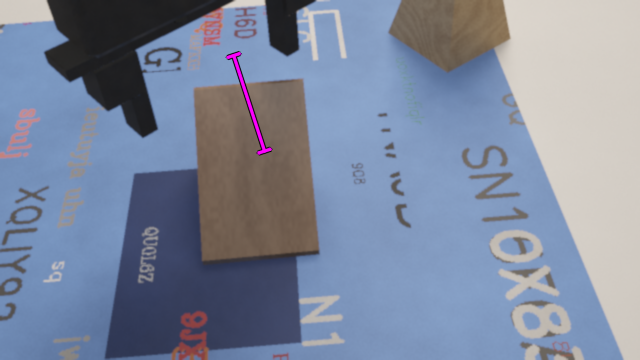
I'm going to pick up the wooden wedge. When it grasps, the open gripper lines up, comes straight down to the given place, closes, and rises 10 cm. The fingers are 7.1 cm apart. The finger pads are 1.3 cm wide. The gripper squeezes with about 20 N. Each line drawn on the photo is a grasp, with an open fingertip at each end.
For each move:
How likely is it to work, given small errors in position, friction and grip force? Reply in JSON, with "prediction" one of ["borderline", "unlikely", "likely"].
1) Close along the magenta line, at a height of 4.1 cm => {"prediction": "unlikely"}
